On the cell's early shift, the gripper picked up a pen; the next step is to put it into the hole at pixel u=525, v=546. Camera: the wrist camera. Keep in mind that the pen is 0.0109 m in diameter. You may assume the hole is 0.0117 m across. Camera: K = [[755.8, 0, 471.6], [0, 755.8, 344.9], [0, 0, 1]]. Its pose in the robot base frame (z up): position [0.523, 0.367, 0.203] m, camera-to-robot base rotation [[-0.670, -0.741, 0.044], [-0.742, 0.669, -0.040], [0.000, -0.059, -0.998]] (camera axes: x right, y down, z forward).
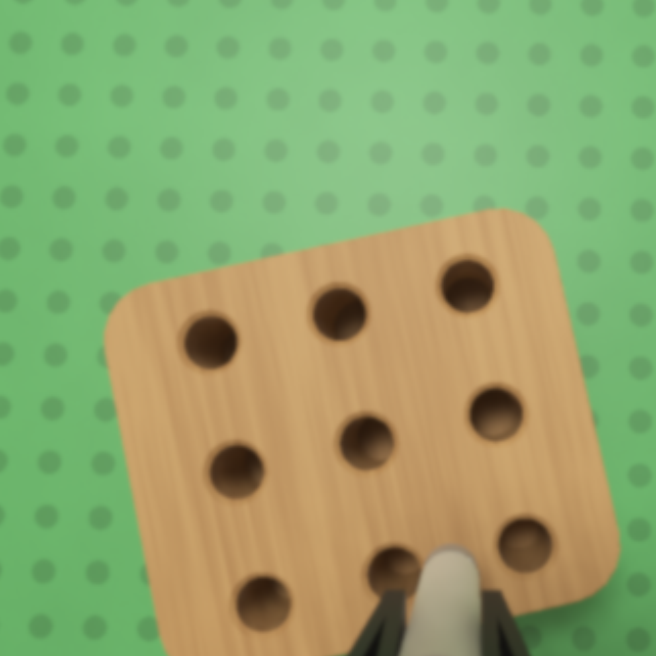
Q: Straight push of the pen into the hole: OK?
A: Not yet. Shift the pen 15.4 mm right and 2.9 mm up in the image. Then slide it straight in.
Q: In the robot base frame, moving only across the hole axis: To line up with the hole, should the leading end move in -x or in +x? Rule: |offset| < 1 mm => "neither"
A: -x
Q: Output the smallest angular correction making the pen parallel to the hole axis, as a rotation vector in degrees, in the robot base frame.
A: [0, 0, 0]
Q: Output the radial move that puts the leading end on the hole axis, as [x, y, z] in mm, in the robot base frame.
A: [-8.2, -13.4, 0.0]
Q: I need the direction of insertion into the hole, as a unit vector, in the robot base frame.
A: [0.00, 0.00, -1.00]
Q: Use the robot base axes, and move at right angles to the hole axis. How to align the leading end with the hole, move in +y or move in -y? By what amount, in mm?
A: -y, 13.4 mm
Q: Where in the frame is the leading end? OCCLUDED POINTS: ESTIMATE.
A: (451, 570)
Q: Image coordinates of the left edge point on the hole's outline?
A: (497, 546)
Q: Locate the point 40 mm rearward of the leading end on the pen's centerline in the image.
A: (443, 635)
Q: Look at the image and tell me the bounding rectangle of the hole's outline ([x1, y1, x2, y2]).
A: [498, 518, 553, 574]
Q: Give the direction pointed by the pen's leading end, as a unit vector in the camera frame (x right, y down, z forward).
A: [0.00, 0.06, 1.00]
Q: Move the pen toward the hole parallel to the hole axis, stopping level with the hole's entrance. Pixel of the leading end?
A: (452, 560)
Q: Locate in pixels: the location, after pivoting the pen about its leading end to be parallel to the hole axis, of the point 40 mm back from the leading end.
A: (443, 635)
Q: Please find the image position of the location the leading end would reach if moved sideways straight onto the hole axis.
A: (528, 555)
